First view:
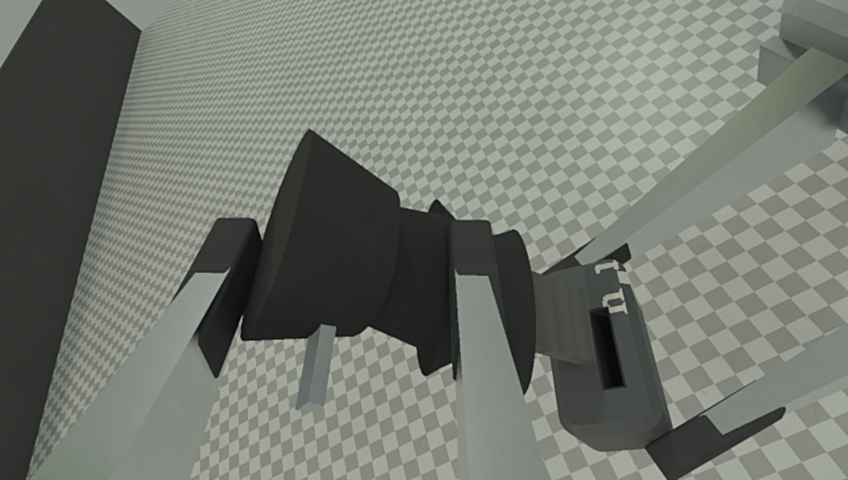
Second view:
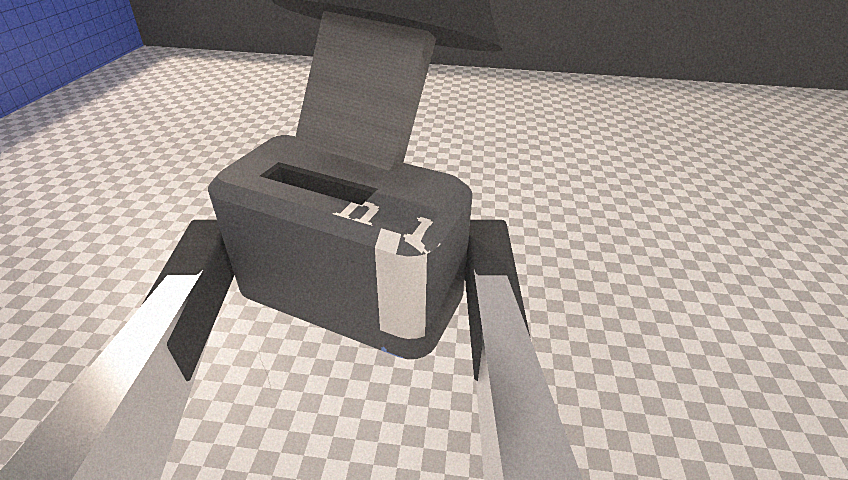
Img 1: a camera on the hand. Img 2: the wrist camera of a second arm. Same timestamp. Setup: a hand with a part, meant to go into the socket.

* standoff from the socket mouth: 4.4 mm
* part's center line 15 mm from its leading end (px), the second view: (368,67)
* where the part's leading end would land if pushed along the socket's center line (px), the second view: (348,179)

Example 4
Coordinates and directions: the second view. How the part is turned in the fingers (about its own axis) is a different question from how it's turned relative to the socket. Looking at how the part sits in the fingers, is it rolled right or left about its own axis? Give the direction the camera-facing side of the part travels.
left
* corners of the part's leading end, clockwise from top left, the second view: (296,142), (308,144), (398,171), (388,170)

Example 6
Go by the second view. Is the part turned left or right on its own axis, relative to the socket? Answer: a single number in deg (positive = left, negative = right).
1
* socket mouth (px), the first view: (605,346)

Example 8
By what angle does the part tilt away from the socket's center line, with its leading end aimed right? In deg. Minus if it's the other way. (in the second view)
-20

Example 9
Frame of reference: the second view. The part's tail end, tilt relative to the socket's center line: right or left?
right
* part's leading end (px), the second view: (346,157)
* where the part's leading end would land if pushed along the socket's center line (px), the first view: (589,332)

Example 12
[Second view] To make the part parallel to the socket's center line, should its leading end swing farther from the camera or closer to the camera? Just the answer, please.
farther
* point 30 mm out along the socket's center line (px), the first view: (575,300)
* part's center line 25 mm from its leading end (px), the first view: (504,301)
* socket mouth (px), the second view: (317,182)
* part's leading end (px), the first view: (585,326)

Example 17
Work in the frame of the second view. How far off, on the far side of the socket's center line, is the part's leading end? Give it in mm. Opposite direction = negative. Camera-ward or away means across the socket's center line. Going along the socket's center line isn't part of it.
0.0
